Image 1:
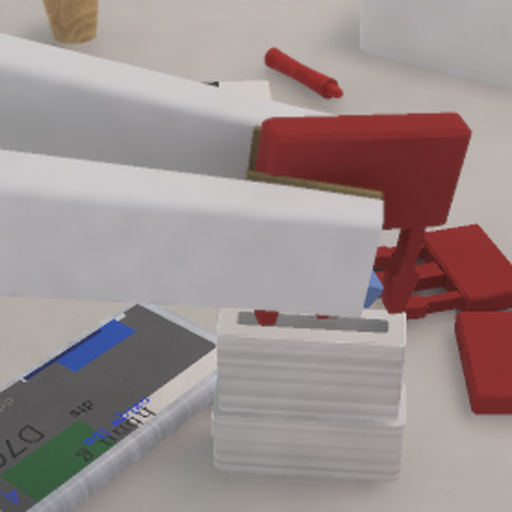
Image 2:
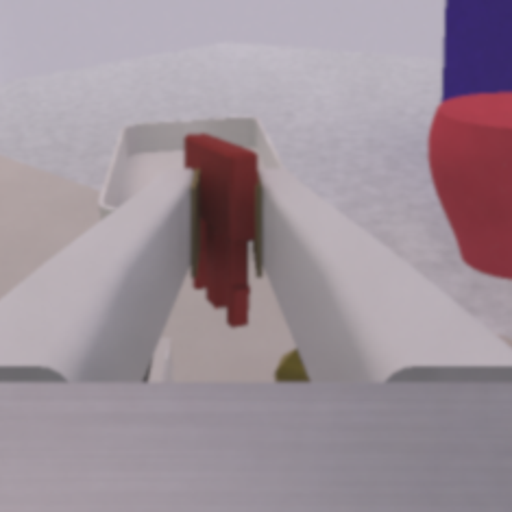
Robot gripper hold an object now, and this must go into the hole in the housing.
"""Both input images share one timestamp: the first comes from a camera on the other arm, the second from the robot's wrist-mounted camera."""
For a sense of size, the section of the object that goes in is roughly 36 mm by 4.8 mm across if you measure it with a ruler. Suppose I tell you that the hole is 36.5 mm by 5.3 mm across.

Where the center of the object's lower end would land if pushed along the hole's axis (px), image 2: (222, 368)
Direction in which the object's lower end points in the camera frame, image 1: [-0.15, 0.71, 0.69]
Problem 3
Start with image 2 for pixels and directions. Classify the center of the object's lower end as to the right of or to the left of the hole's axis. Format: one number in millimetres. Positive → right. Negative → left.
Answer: 23.7
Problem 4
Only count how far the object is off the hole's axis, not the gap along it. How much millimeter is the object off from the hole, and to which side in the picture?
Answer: 23.7 mm to the right
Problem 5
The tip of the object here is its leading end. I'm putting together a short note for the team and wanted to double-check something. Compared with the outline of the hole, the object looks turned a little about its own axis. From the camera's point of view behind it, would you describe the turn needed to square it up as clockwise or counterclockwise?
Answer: Clockwise
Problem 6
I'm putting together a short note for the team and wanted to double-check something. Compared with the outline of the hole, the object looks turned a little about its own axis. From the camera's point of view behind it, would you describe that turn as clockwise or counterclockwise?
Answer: Counterclockwise
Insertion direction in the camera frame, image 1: [-0.02, 0.76, 0.65]
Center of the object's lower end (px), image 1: (329, 312)
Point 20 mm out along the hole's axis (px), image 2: (132, 317)
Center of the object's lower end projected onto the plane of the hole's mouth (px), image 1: (326, 386)
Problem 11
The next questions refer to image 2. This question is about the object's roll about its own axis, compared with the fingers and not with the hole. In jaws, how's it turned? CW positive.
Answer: -21°
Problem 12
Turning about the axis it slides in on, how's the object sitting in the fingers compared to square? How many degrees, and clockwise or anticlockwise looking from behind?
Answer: 21 degrees anticlockwise
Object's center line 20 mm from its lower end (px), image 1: (346, 235)
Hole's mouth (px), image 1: (312, 322)
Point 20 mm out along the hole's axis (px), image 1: (314, 252)
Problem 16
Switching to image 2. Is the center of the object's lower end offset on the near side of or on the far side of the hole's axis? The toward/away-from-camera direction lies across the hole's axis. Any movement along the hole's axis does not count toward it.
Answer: Far side
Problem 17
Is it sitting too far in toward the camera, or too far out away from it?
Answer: Too far out away from it
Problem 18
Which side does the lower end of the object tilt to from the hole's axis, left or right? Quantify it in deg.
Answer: 4 degrees left
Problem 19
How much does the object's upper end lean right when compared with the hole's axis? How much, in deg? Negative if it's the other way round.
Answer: 4
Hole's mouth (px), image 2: (138, 381)
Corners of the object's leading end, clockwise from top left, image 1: (253, 311), (396, 299), (404, 313), (259, 326)
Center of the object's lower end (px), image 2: (218, 304)
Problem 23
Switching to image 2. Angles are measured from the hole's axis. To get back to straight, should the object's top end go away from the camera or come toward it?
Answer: Toward
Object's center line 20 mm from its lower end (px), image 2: (218, 234)
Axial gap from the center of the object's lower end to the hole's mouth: 20.5 mm
